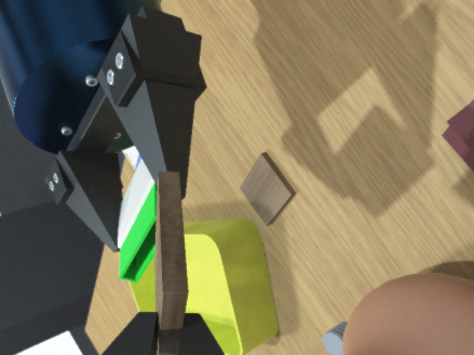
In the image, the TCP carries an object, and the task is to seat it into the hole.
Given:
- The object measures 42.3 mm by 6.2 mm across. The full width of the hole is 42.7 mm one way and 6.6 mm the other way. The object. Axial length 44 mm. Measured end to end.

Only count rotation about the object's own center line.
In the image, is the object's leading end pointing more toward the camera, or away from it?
away
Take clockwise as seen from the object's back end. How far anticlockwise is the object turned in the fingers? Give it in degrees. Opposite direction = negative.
-7
